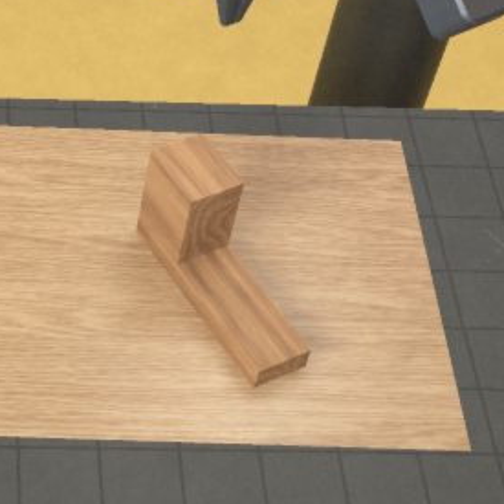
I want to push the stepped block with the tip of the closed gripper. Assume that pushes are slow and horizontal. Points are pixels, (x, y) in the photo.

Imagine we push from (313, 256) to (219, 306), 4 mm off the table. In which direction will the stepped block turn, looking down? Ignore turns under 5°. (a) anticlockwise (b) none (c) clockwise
c
